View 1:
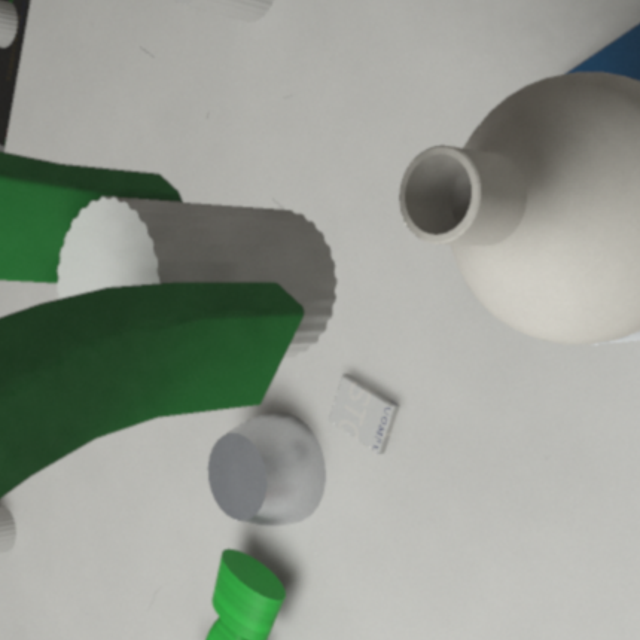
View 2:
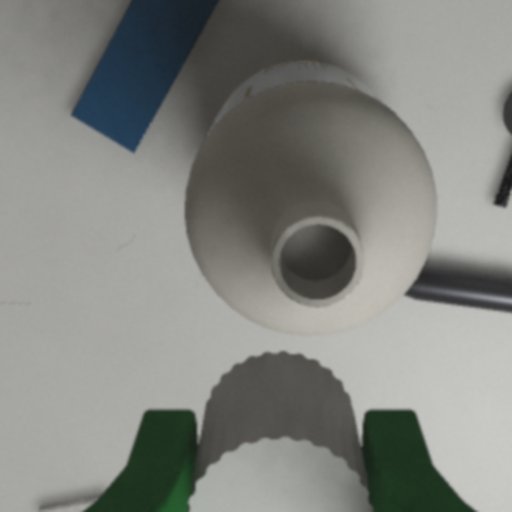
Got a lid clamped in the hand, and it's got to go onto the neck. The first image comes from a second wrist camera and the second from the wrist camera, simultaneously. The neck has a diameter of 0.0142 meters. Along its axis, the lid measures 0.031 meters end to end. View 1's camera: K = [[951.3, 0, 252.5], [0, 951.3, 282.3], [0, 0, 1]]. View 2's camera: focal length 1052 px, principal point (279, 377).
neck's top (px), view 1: (437, 194)
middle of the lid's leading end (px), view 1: (280, 283)
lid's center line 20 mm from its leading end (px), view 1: (172, 284)
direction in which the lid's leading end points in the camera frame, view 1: [0.72, 0.00, 0.69]
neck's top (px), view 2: (317, 262)
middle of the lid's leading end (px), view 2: (279, 422)
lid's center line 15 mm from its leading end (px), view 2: (279, 466)
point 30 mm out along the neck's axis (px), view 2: (326, 318)
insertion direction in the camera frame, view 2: [0.00, -0.33, 0.94]
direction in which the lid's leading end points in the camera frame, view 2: [0.00, -0.34, 0.94]
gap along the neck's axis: 16.5 mm
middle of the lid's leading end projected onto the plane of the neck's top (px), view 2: (279, 383)
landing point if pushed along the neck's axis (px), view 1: (355, 283)

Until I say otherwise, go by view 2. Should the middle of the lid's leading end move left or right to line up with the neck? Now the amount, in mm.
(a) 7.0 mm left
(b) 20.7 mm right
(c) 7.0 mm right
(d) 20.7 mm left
c

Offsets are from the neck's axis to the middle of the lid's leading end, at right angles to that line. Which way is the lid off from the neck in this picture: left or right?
left

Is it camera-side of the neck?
No.

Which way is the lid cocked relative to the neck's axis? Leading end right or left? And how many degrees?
0°

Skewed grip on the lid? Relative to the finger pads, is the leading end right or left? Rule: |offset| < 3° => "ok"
ok

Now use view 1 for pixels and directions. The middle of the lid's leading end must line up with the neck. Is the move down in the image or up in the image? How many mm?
14.0 mm up

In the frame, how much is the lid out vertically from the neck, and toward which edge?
14.0 mm, toward the bottom edge
